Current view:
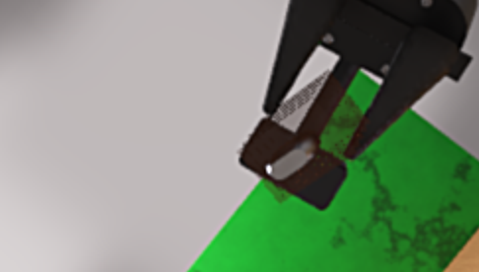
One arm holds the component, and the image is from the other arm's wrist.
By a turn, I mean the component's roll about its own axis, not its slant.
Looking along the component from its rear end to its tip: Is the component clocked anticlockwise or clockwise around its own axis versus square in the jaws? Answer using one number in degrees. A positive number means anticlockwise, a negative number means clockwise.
+24
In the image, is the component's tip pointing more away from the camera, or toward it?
toward
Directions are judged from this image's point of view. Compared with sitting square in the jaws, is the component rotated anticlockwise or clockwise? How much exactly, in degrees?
clockwise, 24 deg
